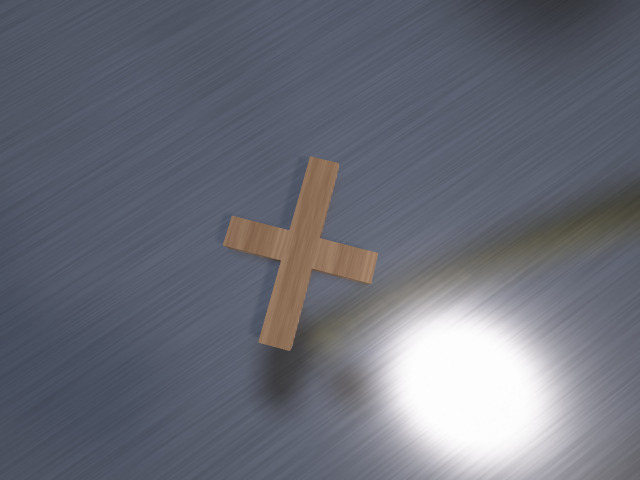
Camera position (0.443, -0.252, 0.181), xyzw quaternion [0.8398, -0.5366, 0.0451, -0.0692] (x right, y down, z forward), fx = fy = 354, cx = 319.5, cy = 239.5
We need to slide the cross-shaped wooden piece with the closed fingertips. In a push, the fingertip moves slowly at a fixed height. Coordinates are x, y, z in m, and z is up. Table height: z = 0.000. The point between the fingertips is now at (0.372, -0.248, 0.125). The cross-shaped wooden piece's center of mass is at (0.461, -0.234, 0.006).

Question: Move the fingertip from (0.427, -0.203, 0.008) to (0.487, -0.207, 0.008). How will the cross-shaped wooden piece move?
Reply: It slides, and turns clockwise by about 50° (seen from above).
